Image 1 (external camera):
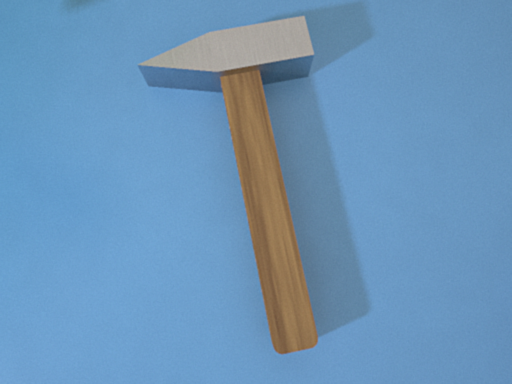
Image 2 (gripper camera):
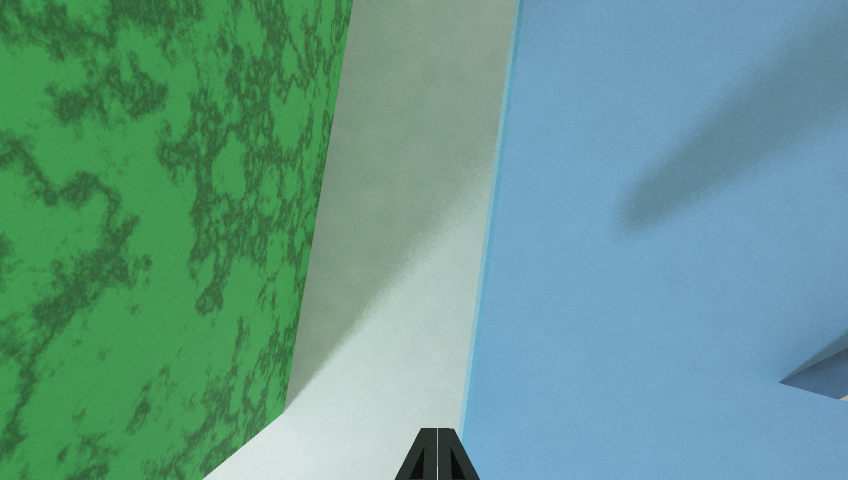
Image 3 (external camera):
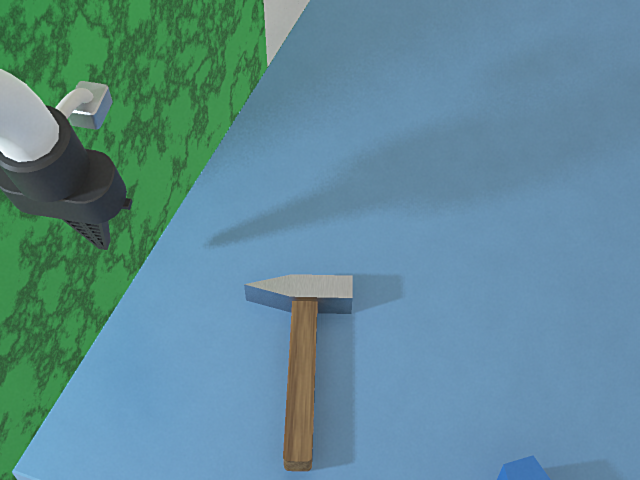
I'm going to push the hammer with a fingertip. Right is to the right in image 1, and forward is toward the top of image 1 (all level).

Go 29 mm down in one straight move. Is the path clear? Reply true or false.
true
